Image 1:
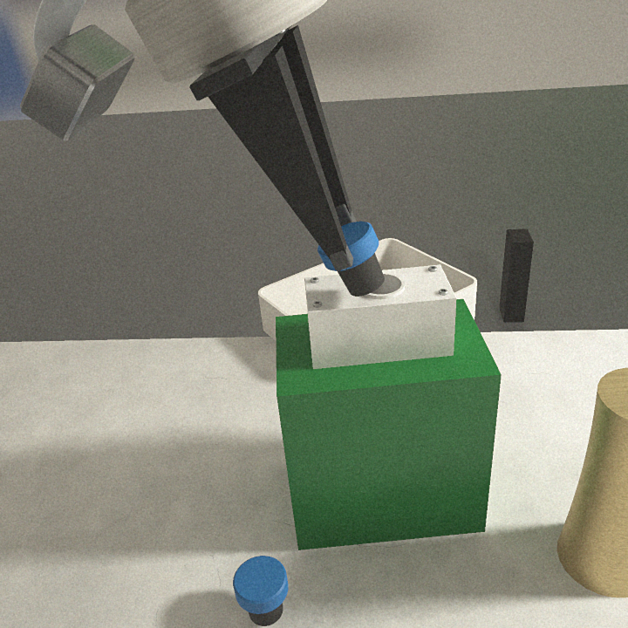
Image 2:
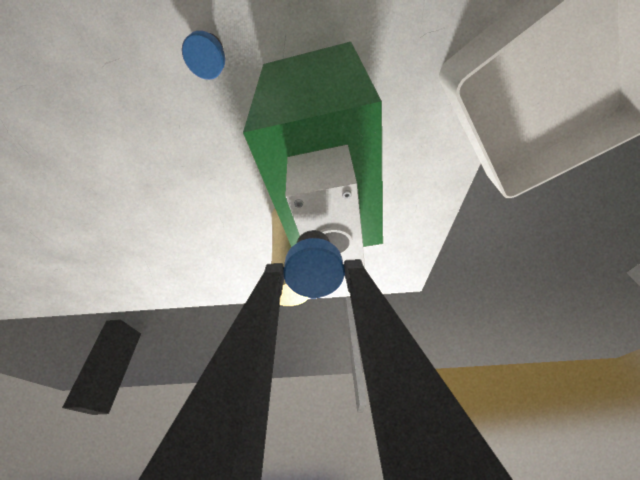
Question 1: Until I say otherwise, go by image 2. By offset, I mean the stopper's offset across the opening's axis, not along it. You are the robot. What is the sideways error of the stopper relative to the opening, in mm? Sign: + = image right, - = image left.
-11.0 mm

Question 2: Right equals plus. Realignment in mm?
11.0 mm

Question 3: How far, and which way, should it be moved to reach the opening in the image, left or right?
11.0 mm right

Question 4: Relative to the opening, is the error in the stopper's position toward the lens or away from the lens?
Toward the lens

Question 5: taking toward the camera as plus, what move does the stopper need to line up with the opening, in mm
-7.3 mm

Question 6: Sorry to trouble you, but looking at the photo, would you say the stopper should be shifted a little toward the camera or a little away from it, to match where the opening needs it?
away

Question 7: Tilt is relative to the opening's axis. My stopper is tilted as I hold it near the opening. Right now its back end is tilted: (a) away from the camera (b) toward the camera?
b

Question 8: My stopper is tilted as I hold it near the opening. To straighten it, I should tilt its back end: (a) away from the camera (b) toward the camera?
a

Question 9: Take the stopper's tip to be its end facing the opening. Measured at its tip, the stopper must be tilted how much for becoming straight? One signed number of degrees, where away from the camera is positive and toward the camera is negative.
-21°
